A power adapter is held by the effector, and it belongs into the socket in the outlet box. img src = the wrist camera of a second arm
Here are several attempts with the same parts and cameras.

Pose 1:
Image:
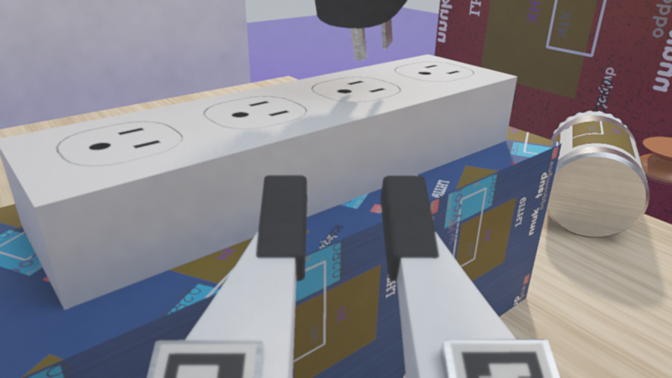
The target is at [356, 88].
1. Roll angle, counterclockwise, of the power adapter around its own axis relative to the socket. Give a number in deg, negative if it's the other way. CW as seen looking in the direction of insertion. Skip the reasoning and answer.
24
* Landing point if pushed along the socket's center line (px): [365, 86]
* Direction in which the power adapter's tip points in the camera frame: [0.12, 0.72, 0.68]

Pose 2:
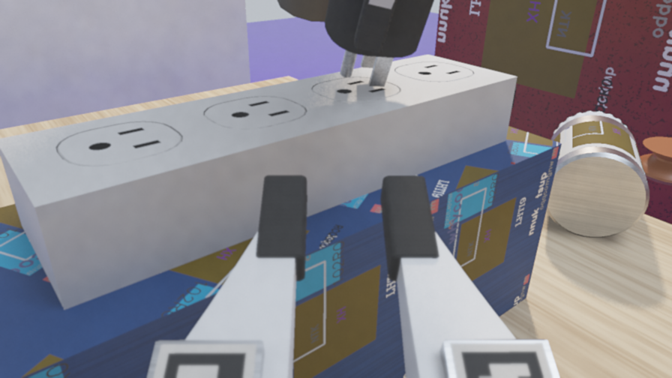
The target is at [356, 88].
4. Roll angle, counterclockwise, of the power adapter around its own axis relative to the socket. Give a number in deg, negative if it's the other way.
-25
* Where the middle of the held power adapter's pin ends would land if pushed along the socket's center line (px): [359, 84]
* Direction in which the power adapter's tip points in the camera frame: [-0.20, 0.70, 0.69]

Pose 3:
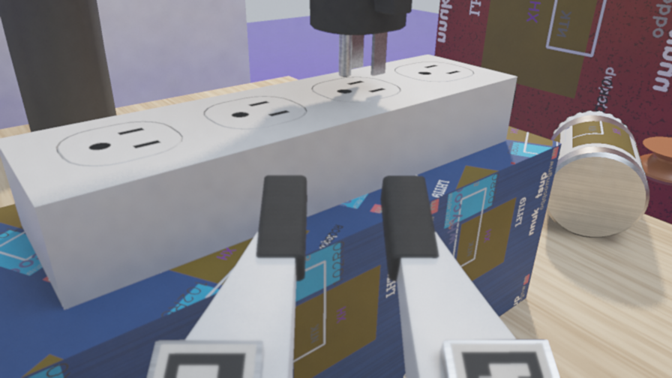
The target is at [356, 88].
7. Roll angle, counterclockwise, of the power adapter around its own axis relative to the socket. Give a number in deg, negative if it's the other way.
0
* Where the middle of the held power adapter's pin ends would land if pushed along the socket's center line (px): [356, 88]
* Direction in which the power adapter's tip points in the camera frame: [-0.01, 0.89, 0.46]

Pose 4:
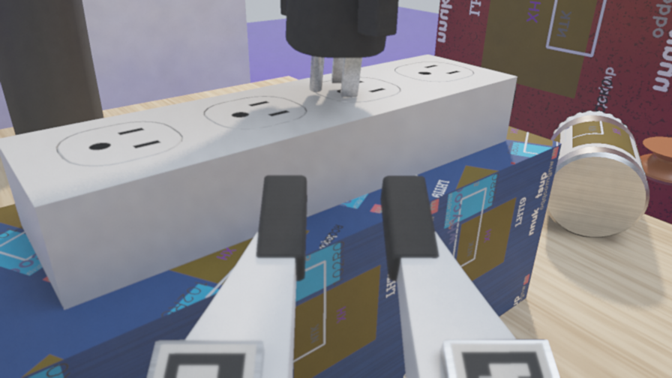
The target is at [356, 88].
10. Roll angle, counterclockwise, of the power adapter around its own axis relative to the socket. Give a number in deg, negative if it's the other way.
-23
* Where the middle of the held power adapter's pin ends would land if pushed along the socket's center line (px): [330, 93]
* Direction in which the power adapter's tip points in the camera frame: [-0.09, 0.83, 0.54]

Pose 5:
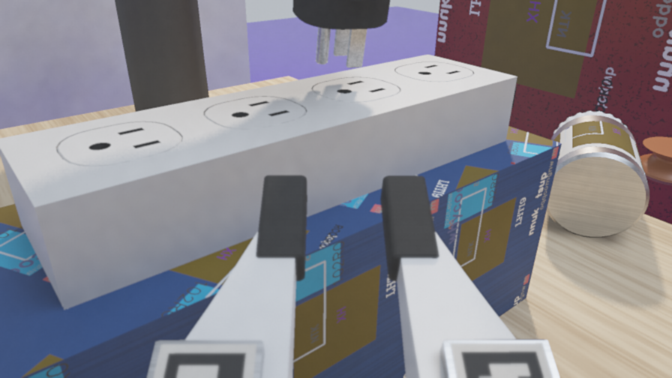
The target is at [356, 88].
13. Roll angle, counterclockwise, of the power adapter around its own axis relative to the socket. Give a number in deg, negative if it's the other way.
-16
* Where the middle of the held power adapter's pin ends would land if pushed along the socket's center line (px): [335, 82]
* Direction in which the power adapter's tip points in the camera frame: [-0.10, 0.83, 0.56]

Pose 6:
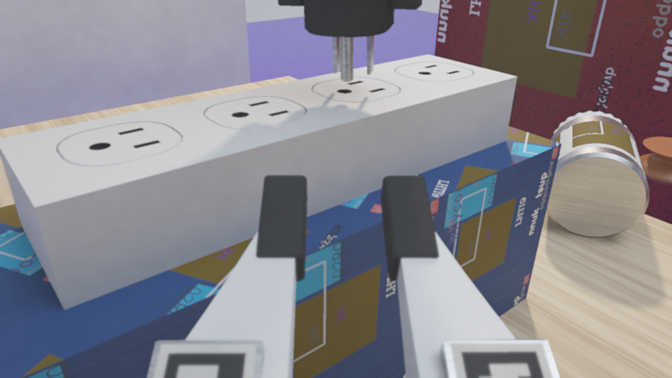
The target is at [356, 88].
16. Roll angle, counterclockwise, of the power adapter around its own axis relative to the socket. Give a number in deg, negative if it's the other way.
37
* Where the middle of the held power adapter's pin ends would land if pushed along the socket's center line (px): [350, 94]
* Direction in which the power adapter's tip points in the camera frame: [0.02, 0.89, 0.46]

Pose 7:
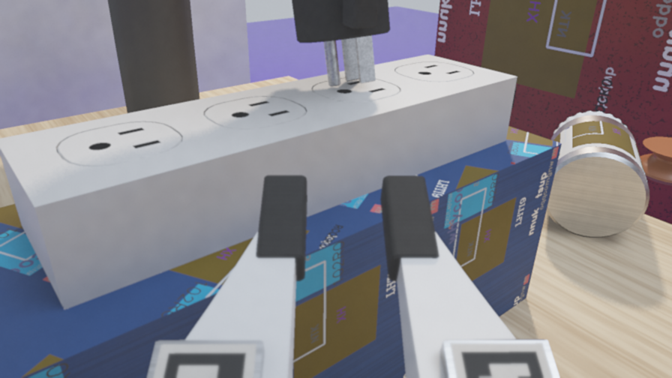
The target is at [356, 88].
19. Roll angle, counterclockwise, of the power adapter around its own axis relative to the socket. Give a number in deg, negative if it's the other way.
-15
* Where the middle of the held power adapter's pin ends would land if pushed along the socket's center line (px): [348, 86]
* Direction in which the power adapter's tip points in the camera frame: [0.11, 0.94, 0.32]

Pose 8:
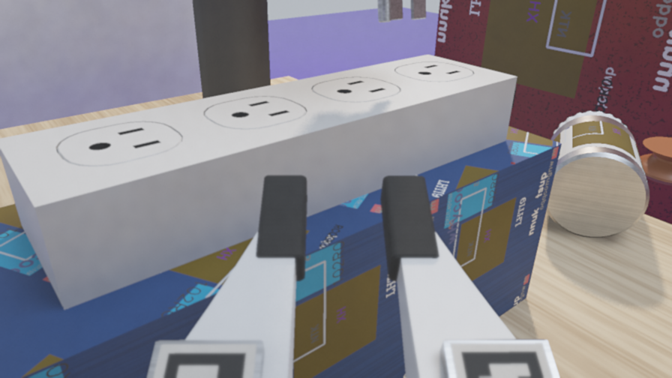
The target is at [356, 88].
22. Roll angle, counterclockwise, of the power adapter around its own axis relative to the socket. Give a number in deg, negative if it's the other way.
-3
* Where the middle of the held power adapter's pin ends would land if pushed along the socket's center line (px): [392, 84]
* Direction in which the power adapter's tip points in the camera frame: [0.08, 0.94, 0.33]
